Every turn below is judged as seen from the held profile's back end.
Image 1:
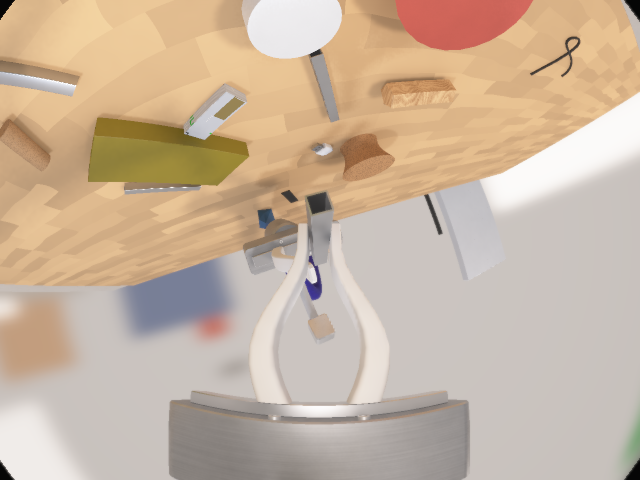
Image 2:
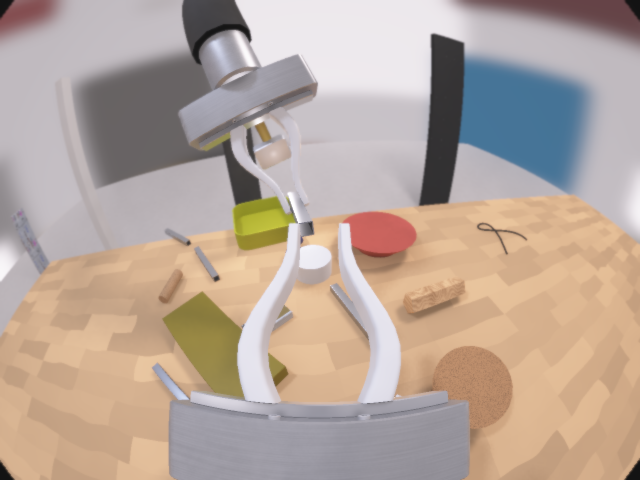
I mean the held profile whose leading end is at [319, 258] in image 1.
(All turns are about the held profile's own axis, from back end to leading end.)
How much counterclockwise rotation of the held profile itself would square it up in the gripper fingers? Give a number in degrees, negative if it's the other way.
-17
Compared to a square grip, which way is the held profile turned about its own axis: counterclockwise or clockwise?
counterclockwise
